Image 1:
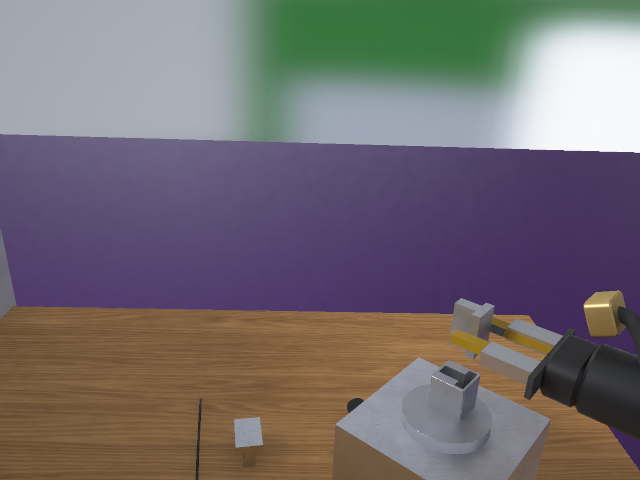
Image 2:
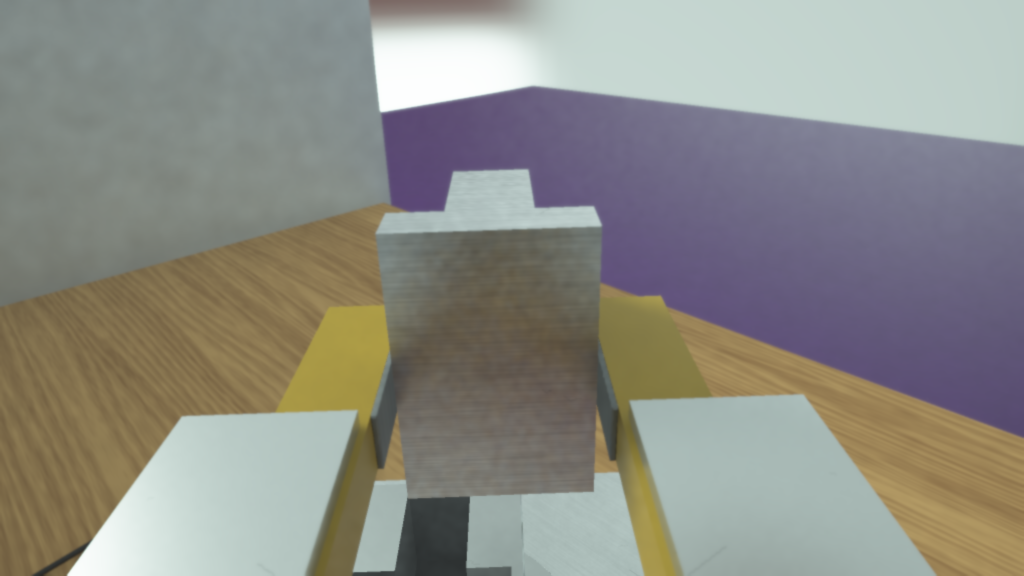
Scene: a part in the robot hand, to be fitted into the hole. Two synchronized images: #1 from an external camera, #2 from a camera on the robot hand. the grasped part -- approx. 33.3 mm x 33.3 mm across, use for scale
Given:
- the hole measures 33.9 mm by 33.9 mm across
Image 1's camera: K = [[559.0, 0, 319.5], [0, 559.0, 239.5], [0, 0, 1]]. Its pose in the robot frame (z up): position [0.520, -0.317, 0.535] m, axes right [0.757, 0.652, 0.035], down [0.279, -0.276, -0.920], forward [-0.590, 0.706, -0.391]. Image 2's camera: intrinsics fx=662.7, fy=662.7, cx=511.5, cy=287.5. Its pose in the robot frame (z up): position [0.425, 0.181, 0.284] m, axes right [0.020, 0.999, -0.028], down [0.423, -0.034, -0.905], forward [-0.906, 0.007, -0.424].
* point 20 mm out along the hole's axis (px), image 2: [425, 471]
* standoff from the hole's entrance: 28 mm
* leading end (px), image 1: [465, 346]
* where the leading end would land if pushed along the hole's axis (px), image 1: [462, 368]
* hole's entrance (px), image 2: [433, 543]
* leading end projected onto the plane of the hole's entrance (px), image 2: [505, 539]
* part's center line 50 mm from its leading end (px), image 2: [490, 198]
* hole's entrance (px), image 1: [456, 374]
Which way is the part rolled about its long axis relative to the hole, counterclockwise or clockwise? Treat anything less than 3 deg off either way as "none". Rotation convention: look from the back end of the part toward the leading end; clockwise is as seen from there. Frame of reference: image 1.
none
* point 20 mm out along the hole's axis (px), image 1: [458, 359]
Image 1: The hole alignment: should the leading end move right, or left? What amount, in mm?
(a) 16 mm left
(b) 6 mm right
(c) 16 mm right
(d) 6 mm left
d
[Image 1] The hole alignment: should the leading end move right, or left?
left
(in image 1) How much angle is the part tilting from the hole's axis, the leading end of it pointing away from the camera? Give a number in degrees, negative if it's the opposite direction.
0
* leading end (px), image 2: [500, 436]
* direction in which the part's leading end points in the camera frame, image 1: [-0.03, 0.92, 0.39]
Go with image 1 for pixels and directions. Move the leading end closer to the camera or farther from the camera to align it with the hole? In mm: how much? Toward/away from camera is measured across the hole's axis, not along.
closer, 15 mm
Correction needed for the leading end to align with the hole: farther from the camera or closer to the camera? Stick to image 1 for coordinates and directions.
closer
